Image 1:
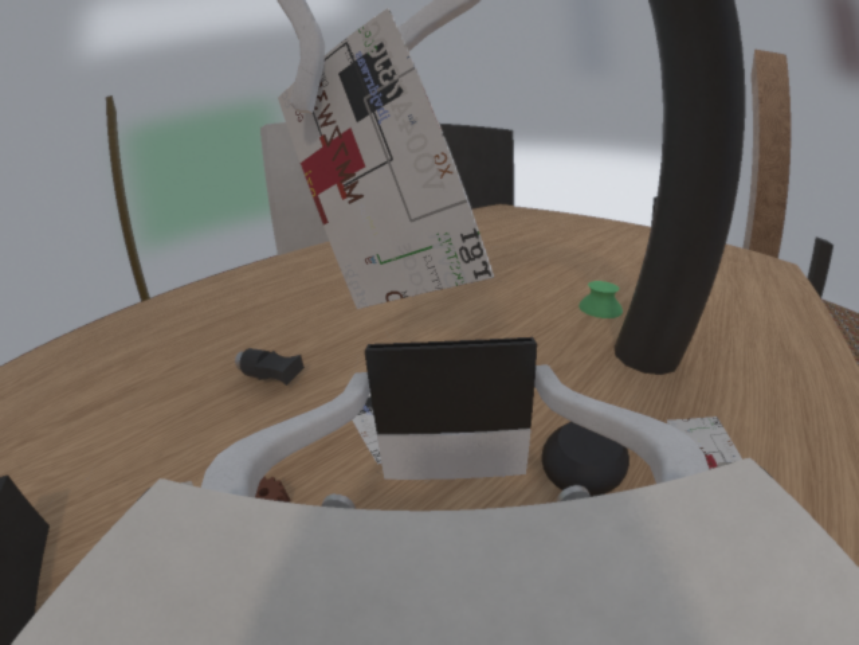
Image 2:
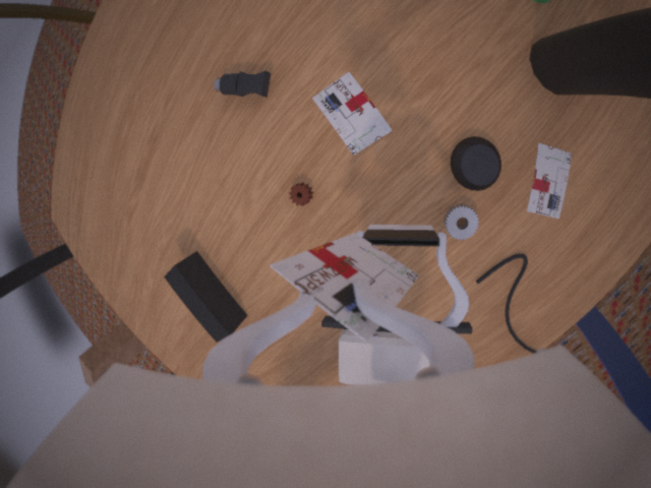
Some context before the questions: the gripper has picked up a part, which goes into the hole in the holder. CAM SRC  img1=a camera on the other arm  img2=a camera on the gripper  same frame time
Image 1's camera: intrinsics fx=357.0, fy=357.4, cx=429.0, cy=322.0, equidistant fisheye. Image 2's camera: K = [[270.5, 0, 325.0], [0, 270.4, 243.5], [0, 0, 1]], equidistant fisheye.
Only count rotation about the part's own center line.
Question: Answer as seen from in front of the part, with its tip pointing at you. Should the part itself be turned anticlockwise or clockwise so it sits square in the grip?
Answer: Clockwise
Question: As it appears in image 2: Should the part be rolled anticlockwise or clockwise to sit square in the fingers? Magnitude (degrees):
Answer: 29 degrees anticlockwise
